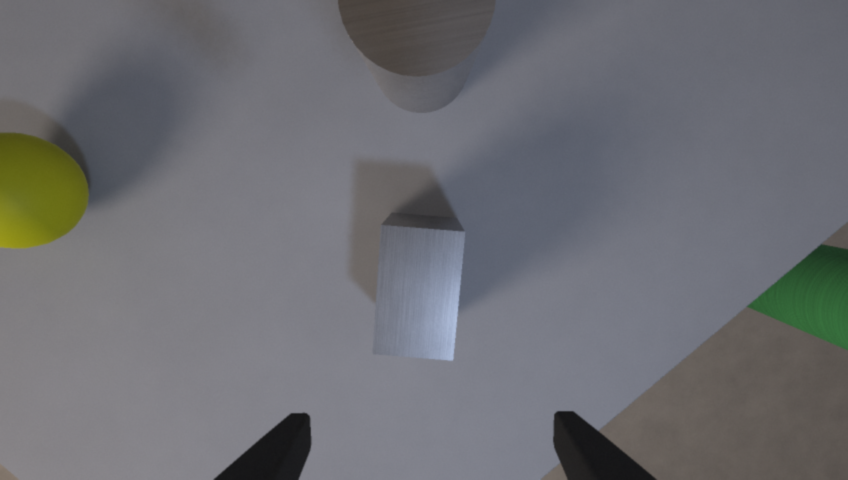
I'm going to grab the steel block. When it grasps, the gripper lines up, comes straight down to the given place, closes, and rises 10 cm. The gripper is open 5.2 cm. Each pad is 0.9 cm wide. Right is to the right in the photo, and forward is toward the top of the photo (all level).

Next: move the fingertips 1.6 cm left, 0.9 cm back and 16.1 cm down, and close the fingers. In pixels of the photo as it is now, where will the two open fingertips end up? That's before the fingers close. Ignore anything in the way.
(354, 285) and (447, 284)

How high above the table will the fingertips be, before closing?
4.8 cm

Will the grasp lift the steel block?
No.

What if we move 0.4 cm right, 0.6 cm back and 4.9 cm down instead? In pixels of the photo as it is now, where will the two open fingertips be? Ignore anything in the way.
(362, 362) and (524, 360)

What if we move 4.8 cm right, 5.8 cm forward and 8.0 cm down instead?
(489, 161) and (633, 159)

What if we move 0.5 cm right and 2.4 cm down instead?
(350, 380) and (546, 378)

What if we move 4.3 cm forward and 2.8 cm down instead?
(331, 217) and (531, 214)

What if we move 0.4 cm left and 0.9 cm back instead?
(296, 466) and (535, 464)

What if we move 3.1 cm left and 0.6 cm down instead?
(181, 414) and (409, 412)
